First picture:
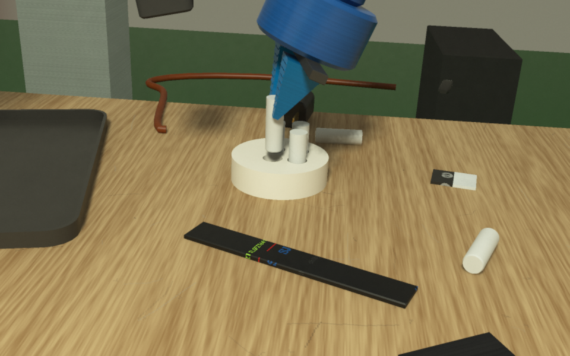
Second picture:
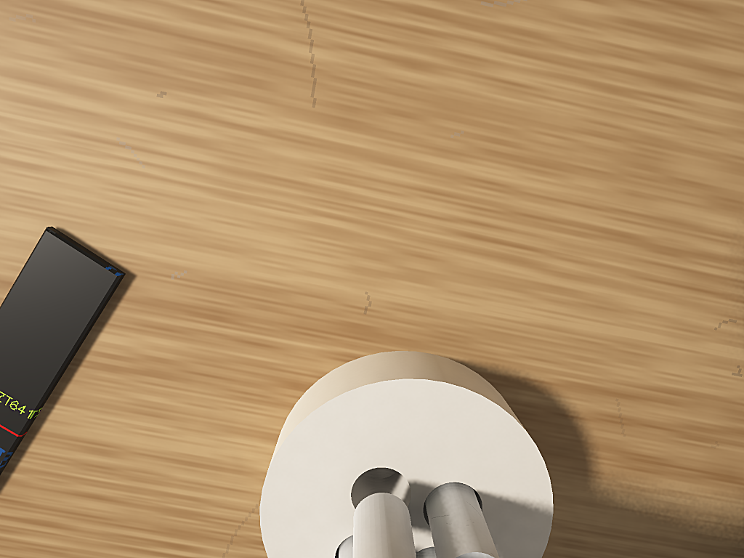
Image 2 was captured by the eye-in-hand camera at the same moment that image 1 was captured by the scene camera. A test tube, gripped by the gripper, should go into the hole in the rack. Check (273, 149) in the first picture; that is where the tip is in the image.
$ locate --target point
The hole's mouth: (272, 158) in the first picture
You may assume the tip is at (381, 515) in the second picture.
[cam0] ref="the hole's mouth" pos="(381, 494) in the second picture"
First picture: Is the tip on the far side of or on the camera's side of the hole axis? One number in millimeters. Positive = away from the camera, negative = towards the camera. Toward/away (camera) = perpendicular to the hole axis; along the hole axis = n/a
-0.1
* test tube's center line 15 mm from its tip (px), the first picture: (274, 129)
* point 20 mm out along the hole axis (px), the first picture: (273, 131)
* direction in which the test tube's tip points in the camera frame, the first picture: [-0.04, 0.92, 0.40]
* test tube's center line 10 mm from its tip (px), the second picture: (383, 548)
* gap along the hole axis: 6.4 mm
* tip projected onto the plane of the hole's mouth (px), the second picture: (380, 497)
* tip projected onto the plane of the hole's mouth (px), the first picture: (273, 158)
